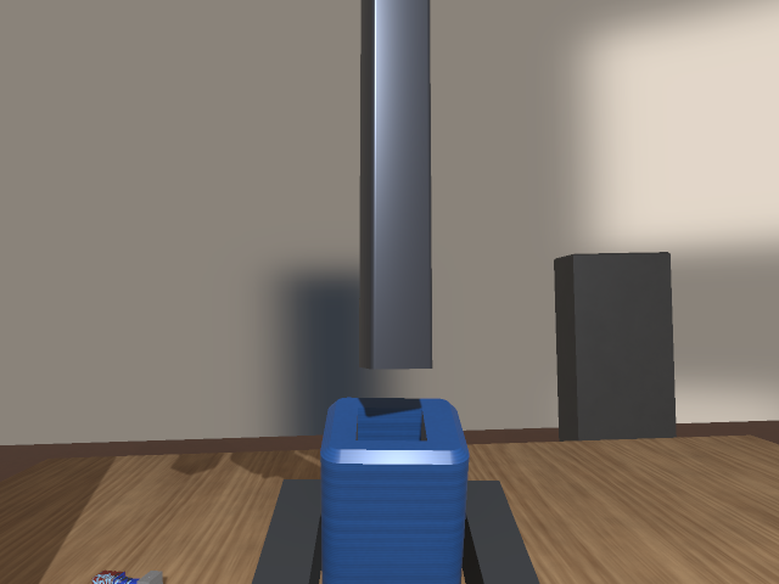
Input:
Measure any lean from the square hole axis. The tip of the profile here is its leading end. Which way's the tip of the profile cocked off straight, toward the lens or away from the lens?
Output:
Toward
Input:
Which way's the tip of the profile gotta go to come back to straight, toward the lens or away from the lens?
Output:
Away
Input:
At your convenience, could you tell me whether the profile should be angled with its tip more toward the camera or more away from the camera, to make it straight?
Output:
Away
